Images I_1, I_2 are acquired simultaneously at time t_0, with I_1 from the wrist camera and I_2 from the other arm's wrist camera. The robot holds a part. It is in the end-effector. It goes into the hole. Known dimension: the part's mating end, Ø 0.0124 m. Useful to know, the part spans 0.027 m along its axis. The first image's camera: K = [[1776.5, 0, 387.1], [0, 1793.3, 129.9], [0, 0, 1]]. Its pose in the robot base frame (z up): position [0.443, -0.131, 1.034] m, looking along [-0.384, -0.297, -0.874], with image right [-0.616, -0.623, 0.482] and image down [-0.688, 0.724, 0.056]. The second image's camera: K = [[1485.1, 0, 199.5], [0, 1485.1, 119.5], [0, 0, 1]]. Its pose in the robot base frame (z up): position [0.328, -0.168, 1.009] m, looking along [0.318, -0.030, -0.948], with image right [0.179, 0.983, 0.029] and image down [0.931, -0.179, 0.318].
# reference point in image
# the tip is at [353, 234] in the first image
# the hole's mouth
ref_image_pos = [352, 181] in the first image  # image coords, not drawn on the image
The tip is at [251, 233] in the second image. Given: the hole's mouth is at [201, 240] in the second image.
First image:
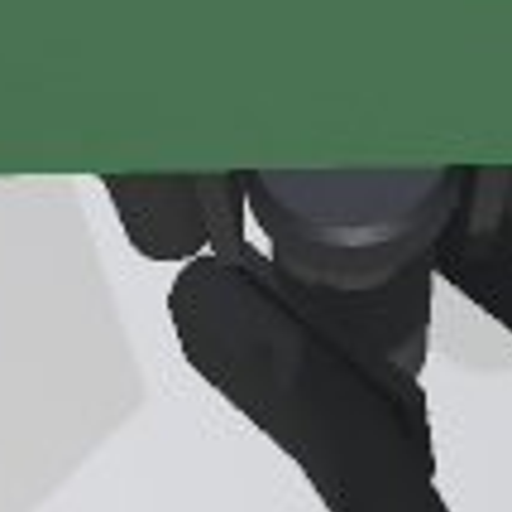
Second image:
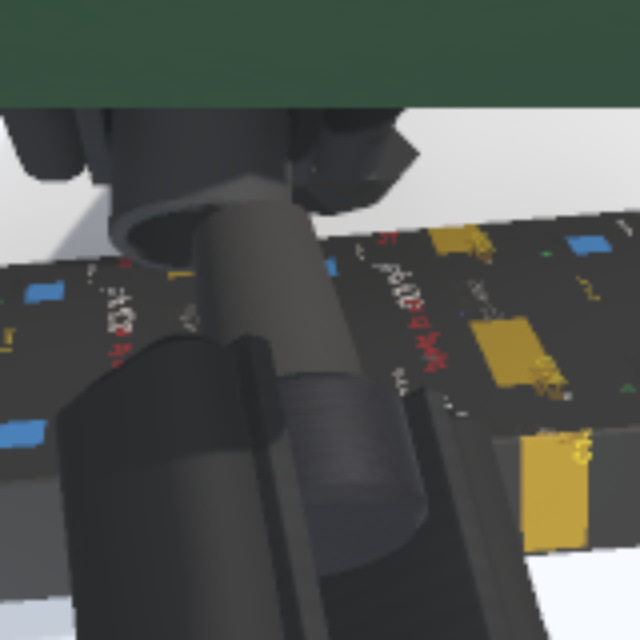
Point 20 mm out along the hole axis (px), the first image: [352, 57]
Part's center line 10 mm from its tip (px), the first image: [352, 199]
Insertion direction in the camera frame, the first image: [-0.01, 0.53, 0.85]
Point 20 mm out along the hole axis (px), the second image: [203, 471]
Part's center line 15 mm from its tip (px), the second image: [284, 396]
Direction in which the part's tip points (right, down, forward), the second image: [-0.15, -0.80, 0.58]
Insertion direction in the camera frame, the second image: [-0.01, -0.89, 0.46]
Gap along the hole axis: 0.001 m
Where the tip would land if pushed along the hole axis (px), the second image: [251, 220]
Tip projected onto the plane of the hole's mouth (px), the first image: [353, 240]
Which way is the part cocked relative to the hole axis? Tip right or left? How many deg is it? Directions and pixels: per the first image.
0 deg
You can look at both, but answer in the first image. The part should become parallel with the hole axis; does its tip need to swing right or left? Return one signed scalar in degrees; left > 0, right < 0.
0
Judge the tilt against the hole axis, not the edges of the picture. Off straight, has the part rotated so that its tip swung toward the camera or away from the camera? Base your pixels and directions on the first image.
Away from the camera
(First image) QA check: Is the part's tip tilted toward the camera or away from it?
The tip is tilted 12° away from the camera.
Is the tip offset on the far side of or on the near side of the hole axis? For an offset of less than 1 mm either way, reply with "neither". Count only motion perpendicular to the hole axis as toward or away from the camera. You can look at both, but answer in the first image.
Near side
